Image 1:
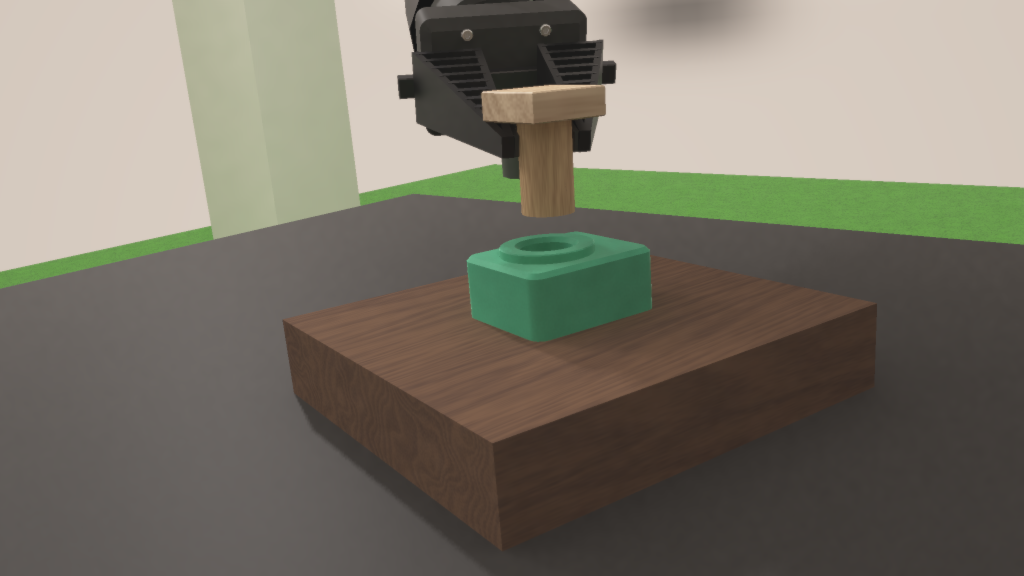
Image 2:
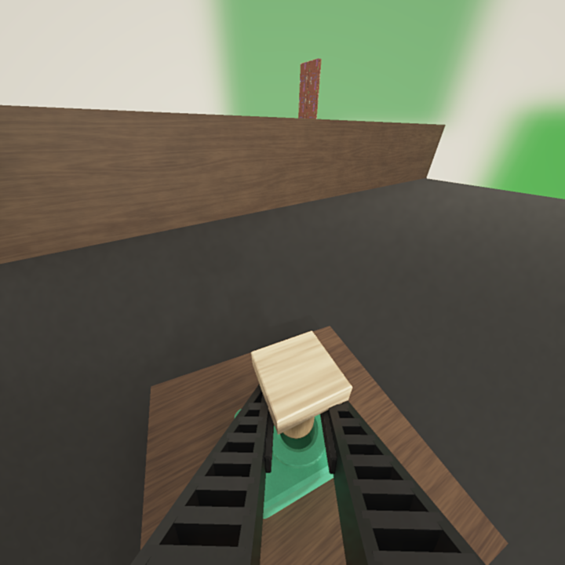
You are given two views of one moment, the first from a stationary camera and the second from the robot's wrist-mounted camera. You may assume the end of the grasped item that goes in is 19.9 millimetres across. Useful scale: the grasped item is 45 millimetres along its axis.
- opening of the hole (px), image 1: [546, 243]
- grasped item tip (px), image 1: [548, 212]
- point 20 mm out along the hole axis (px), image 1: [542, 191]
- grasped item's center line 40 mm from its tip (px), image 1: [543, 102]
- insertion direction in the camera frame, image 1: [0.08, 0.96, 0.27]
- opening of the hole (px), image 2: [297, 426]
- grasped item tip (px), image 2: [295, 416]
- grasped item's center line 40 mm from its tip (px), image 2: [297, 374]
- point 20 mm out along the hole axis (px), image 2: [298, 410]
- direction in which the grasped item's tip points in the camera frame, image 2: [0.01, 0.82, 0.58]
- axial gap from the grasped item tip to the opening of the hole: 12.0 mm
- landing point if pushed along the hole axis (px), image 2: [294, 426]
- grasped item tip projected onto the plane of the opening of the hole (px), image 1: [550, 243]

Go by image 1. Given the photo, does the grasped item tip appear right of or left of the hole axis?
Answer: right

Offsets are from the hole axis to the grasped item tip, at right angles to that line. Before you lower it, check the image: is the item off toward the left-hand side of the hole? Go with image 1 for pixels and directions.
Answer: No

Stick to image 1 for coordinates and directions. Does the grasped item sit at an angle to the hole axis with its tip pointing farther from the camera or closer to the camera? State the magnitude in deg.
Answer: closer, 0.2 degrees

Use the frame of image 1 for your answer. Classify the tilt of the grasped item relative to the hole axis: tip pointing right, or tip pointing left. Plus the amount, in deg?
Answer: left, 1.1 degrees

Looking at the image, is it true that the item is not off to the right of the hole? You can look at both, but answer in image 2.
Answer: Yes

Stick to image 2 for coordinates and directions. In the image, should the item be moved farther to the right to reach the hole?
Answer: Yes
